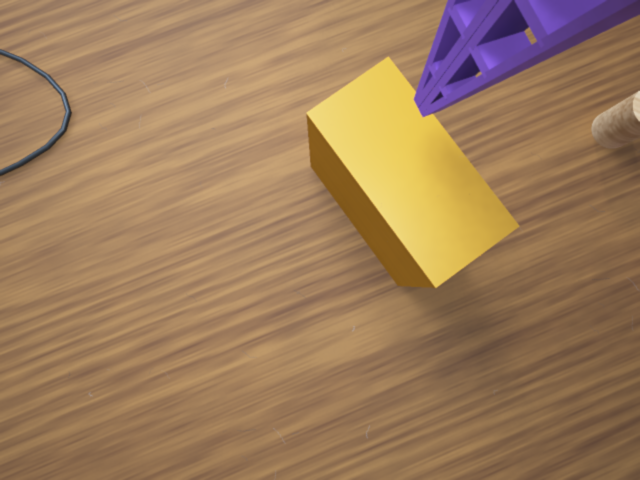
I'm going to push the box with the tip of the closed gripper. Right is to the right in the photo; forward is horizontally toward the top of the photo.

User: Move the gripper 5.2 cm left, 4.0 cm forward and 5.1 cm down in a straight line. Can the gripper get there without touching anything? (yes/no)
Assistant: no
